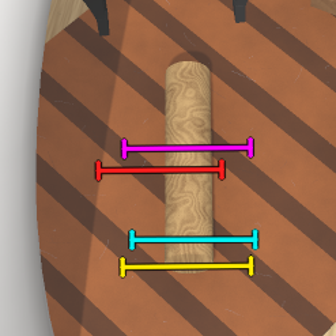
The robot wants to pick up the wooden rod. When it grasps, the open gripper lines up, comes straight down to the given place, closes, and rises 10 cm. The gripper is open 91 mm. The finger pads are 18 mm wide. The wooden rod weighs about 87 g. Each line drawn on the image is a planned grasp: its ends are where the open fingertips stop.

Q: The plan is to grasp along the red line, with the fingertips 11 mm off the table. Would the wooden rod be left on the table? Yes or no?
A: No
